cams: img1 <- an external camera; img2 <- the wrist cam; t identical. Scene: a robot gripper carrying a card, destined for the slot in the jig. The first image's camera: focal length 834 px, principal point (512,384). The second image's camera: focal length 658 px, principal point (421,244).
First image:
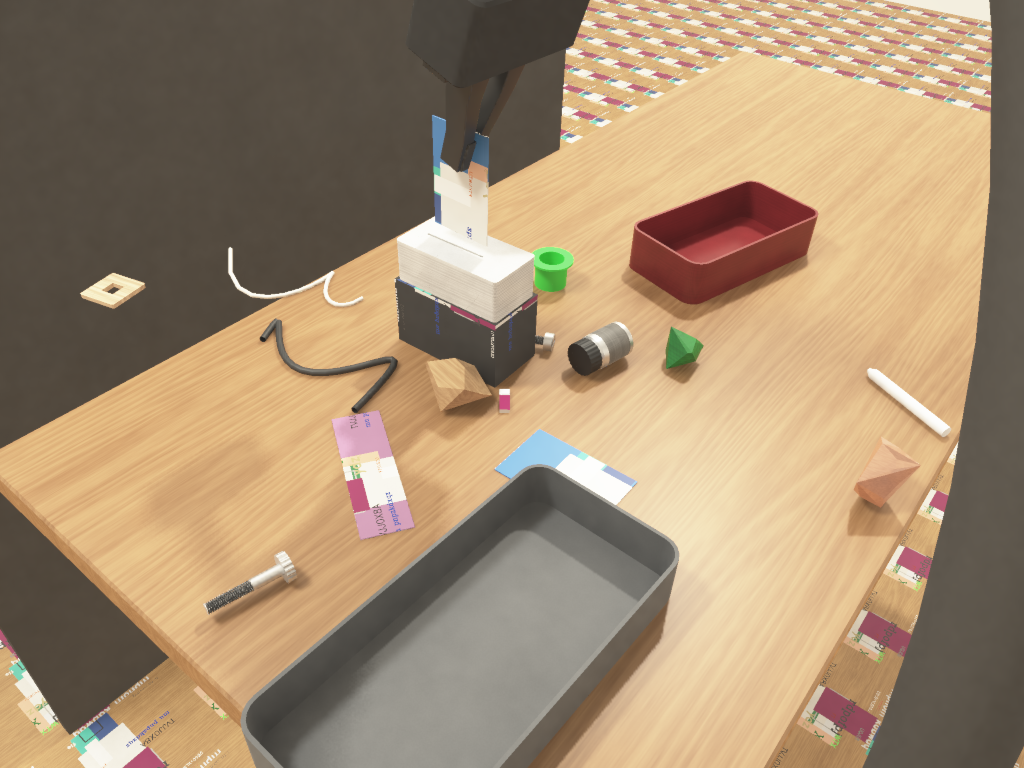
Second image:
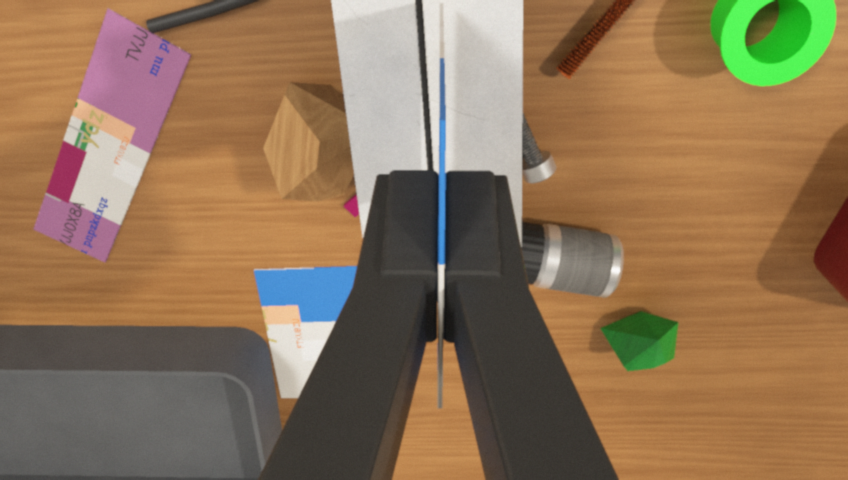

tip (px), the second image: (440,107)
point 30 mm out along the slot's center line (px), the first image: (454,209)
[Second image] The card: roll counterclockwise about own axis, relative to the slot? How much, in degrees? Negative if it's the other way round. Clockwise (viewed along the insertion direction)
-4
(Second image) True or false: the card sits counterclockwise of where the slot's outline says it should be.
False.
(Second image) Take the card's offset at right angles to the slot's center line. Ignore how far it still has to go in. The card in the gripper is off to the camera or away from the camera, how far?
Away from the camera, 1.8 mm.
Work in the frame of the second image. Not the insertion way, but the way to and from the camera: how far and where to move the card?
1.8 mm closer to the camera
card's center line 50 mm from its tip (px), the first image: (460,173)
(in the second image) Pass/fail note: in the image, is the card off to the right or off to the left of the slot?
Off to the right
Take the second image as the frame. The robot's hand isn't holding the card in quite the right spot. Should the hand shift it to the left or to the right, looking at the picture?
It should shift it to the left.
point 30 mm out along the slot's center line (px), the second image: (421,127)
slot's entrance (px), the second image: (424,90)
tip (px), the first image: (460,234)
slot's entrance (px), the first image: (455,244)
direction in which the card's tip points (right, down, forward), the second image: [0.02, -0.51, 0.86]
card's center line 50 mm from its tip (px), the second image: (440,186)
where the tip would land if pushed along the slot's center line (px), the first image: (460,243)
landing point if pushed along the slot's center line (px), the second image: (440,97)
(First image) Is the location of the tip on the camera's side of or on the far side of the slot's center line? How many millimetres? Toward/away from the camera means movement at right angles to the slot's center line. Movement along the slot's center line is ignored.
far side, 1.8 mm
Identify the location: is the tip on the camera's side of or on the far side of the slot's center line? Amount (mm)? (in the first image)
far side, 1.8 mm
